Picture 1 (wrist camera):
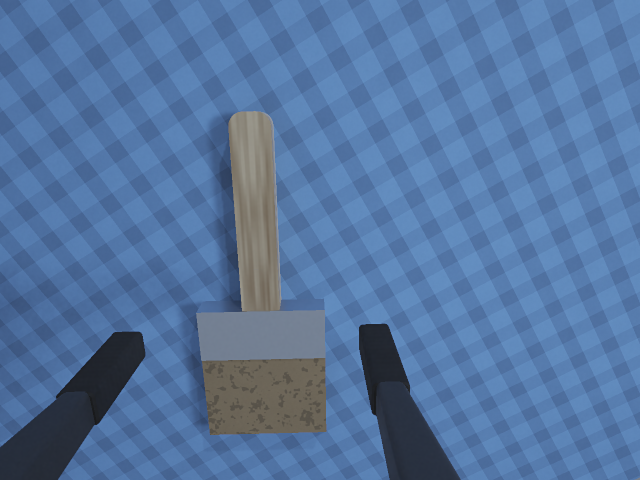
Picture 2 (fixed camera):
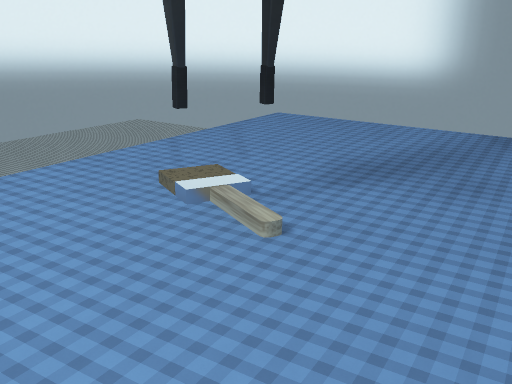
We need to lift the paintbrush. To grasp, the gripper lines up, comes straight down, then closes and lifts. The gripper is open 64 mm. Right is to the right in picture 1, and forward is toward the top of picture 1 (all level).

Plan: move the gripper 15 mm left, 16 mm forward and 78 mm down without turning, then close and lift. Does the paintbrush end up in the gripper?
Yes.
